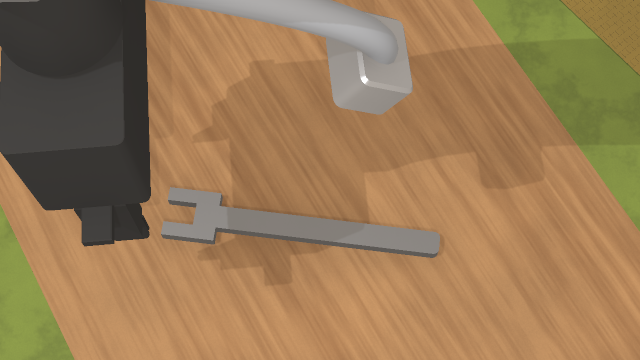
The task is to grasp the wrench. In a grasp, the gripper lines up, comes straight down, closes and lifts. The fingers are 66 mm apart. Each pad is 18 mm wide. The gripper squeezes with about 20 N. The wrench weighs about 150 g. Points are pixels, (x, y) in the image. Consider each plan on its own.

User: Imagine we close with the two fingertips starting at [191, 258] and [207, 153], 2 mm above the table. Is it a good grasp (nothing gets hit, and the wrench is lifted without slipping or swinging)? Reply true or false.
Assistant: true

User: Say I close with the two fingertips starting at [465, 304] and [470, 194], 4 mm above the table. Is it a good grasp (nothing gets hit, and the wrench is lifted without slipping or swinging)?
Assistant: No

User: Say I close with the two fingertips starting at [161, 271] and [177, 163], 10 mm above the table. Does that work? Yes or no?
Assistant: No

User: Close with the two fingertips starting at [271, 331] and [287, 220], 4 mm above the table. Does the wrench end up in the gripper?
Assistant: No
